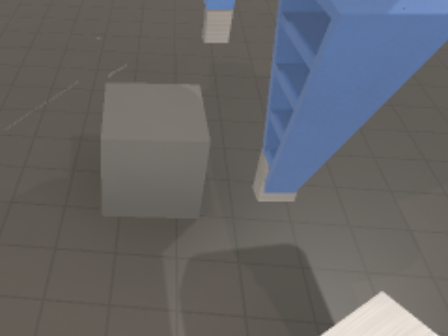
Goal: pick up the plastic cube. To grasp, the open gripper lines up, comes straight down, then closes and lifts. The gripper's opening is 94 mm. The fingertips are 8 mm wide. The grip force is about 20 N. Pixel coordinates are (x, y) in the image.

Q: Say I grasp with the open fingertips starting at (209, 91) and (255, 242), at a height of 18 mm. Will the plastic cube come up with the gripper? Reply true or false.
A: false
